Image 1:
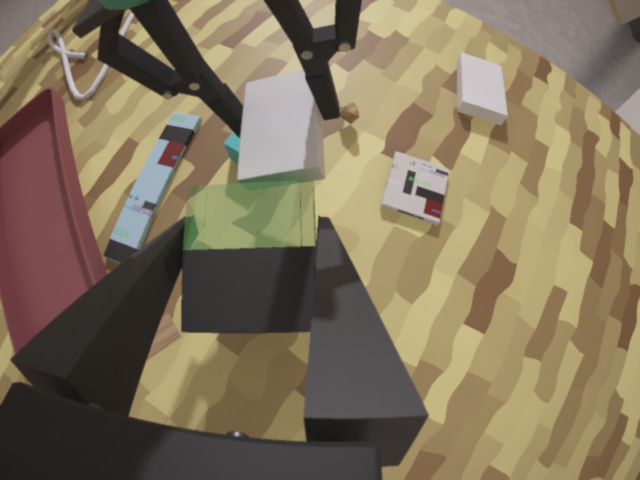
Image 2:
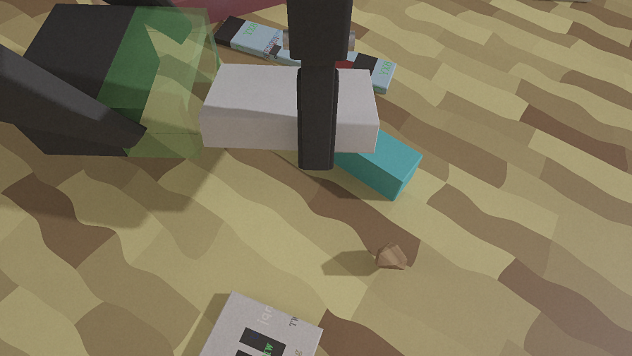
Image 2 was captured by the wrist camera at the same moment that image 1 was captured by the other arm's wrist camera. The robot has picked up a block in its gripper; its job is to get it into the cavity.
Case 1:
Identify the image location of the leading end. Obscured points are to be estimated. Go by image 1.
(280, 179)

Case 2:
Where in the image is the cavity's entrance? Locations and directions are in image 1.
(254, 195)

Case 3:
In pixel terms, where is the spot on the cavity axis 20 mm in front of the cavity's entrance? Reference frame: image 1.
(255, 158)

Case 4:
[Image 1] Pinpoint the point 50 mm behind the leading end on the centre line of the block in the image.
(282, 97)

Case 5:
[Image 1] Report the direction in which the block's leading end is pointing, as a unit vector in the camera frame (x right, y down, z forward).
[0.04, 0.96, -0.27]

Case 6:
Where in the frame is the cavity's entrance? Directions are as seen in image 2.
(203, 82)

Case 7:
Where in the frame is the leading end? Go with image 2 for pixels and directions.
(213, 102)

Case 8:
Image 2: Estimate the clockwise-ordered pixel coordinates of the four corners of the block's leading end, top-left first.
(221, 62), (225, 91), (204, 148), (197, 116)

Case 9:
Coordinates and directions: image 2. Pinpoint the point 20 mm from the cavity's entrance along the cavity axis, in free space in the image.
(251, 83)

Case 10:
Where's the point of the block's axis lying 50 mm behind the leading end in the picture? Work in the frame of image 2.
(341, 107)

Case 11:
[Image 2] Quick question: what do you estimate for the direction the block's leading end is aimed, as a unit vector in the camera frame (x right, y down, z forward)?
[-1.00, -0.04, -0.02]

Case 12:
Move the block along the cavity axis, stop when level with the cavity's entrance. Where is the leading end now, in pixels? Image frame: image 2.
(195, 101)

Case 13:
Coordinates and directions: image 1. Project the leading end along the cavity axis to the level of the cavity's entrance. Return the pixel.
(280, 192)

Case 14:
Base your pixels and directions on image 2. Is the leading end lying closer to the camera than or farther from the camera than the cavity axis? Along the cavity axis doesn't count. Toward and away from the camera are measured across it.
Closer

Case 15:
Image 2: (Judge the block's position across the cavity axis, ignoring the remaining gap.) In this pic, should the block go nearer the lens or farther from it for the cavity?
Farther

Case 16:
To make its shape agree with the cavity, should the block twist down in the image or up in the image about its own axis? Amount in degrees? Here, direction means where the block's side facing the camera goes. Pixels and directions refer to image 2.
Down, 16°

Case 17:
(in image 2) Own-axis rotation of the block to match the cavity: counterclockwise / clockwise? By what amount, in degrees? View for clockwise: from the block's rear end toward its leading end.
Counterclockwise, 16°

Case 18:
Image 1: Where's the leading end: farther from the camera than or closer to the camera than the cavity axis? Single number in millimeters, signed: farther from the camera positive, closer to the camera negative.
-3.9

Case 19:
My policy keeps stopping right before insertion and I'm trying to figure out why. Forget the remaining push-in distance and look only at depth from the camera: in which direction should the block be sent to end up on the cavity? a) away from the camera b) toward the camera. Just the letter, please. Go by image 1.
a
